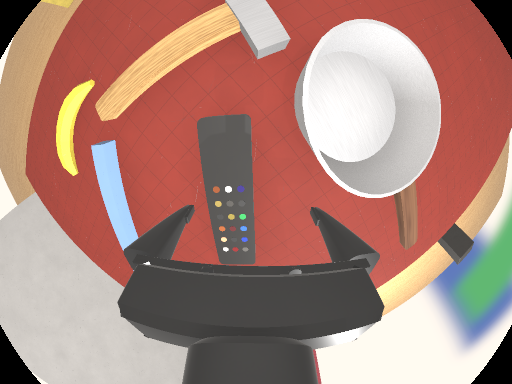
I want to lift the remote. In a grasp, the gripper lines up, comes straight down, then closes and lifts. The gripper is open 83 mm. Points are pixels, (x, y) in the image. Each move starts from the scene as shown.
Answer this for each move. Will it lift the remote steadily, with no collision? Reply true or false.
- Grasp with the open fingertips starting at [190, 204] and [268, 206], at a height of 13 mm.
true
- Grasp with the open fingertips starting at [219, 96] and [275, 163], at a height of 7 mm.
false
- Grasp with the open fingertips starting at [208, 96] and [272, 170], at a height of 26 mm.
false
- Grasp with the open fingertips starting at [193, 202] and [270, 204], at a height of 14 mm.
true
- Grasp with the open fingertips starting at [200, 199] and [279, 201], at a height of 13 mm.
true
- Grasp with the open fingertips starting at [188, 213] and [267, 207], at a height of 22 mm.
false
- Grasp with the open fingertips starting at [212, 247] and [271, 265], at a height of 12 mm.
false
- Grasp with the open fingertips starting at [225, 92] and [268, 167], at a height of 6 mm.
false
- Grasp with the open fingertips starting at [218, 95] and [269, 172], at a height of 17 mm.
false
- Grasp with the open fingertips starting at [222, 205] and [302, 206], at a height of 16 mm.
false
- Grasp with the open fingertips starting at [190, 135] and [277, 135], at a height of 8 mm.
false
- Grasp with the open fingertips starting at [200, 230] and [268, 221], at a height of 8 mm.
true
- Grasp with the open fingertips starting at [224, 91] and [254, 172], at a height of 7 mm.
false
